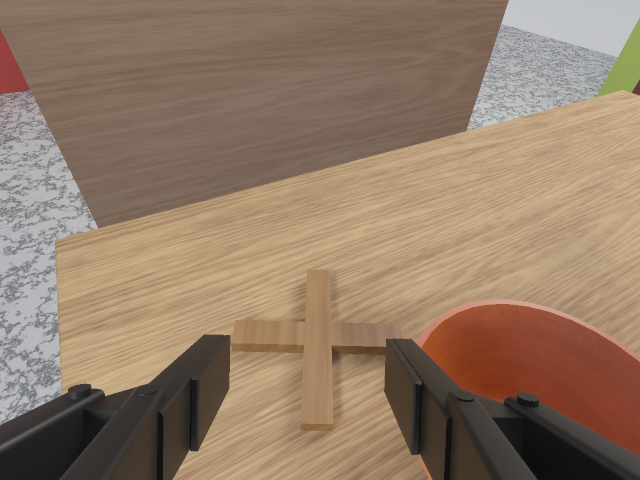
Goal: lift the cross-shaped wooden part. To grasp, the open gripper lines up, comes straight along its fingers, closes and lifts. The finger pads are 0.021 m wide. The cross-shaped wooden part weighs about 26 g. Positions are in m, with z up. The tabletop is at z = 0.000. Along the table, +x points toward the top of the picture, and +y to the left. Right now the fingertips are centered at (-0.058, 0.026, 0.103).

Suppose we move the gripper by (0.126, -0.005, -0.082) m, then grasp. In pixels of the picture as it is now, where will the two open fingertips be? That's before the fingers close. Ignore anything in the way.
(279, 266) and (354, 268)

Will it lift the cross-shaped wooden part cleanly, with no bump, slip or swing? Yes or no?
No

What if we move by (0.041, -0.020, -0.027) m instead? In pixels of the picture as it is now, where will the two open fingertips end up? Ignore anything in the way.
(291, 316) and (405, 319)

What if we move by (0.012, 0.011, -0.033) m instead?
(219, 374) and (346, 377)

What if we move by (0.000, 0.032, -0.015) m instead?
(154, 379) and (299, 382)

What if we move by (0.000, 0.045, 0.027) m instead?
(78, 315) and (260, 319)
